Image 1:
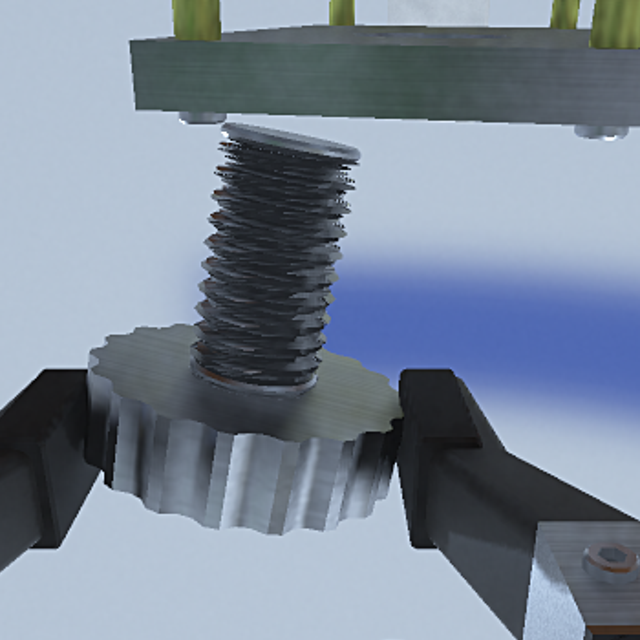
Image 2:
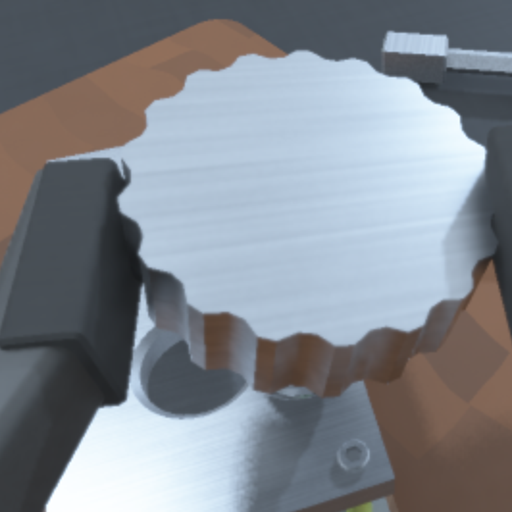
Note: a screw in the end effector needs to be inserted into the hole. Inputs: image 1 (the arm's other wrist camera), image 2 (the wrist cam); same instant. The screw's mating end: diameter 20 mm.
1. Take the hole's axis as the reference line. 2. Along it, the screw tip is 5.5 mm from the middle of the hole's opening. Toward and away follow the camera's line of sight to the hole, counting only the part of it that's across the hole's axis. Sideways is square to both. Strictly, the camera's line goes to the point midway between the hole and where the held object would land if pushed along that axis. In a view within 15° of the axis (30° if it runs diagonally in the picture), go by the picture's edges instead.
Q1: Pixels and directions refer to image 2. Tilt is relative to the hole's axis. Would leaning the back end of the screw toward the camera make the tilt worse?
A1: Yes
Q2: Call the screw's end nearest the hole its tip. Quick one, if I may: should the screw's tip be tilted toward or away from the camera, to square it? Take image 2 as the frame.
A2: Toward
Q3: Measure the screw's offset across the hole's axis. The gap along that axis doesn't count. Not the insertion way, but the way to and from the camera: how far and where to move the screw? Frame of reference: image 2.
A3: 8 mm farther from the camera
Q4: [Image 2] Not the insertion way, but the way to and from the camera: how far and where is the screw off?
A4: 8 mm too close to the camera
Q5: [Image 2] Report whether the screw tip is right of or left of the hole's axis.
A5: right
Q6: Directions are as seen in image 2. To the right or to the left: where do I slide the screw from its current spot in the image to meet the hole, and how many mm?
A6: To the left, 17 mm
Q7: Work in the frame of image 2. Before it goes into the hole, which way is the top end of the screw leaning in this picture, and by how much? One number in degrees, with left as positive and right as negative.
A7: -8.6°
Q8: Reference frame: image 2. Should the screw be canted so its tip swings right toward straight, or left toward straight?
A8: Right
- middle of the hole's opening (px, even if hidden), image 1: (427, 90)
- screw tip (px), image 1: (292, 135)
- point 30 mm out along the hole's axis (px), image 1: (414, 303)
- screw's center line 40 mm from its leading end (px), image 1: (247, 408)
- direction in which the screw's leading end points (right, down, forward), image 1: [0.19, -0.90, -0.38]
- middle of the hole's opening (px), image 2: (195, 359)
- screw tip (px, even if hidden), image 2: (292, 350)
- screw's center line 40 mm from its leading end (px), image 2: (314, 214)
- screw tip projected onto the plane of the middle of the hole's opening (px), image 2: (295, 366)
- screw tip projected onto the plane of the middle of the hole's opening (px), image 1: (292, 91)
